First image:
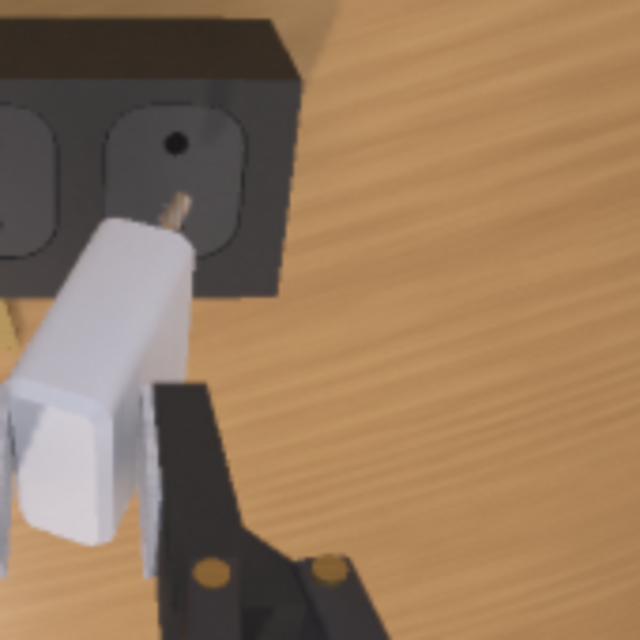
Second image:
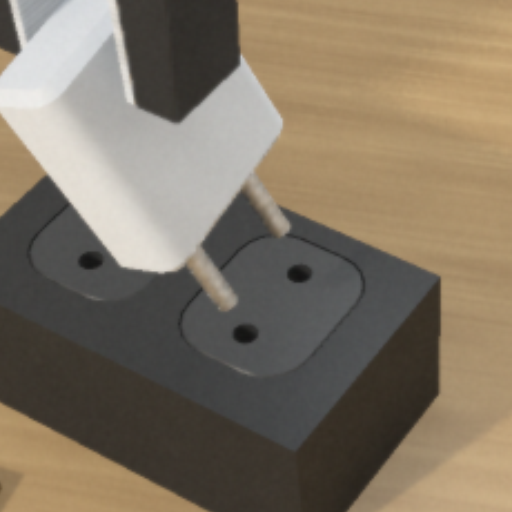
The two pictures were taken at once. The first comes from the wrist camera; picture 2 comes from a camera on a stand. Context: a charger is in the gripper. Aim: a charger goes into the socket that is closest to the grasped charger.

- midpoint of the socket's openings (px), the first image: (174, 185)
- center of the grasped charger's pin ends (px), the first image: (179, 236)
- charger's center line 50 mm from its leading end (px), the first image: (83, 425)
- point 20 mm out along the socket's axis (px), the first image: (182, 235)
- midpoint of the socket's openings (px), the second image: (272, 303)
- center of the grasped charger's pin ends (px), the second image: (255, 267)
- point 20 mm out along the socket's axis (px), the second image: (265, 231)
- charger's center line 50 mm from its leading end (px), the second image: (114, 67)
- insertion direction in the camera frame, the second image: [0.01, 0.60, 0.80]
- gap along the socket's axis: 13.7 mm
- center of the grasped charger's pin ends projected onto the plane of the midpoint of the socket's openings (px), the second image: (261, 316)
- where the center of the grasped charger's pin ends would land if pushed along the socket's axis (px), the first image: (173, 202)

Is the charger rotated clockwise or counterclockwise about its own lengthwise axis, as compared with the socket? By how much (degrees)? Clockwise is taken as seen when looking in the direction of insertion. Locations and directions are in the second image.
0°

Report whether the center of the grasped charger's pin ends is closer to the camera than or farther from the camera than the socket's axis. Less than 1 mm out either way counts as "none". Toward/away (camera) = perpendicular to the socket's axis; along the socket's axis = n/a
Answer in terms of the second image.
closer

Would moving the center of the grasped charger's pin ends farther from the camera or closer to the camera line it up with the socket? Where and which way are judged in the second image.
farther

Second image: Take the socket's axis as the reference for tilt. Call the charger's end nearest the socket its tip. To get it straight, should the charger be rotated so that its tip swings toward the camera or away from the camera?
Away from the camera

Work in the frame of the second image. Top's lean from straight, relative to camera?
7° away from the camera.

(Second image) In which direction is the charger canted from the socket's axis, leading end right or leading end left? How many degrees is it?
right, 23°

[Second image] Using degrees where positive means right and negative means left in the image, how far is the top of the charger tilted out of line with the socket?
-23°
